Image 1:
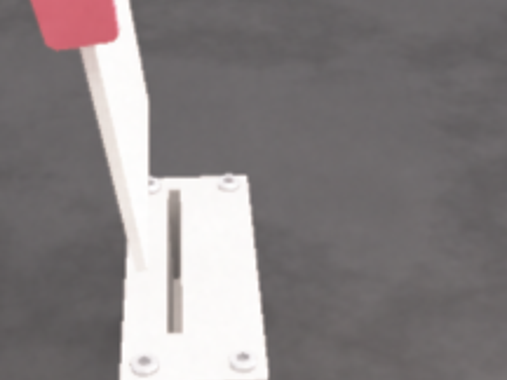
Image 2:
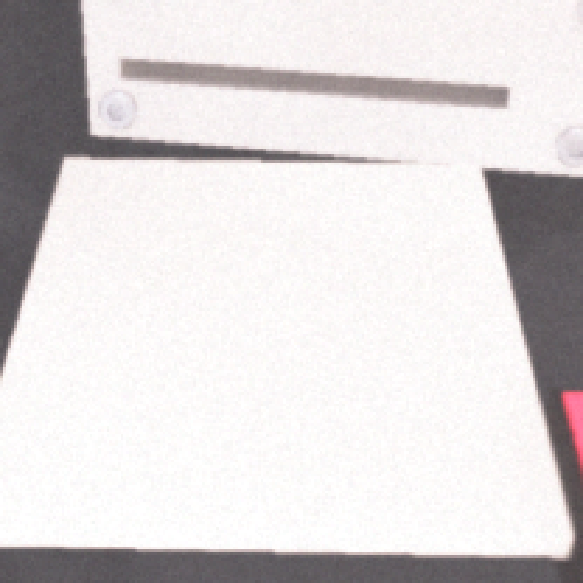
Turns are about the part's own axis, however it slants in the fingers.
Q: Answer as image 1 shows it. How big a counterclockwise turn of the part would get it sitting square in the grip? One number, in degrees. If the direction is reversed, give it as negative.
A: 0
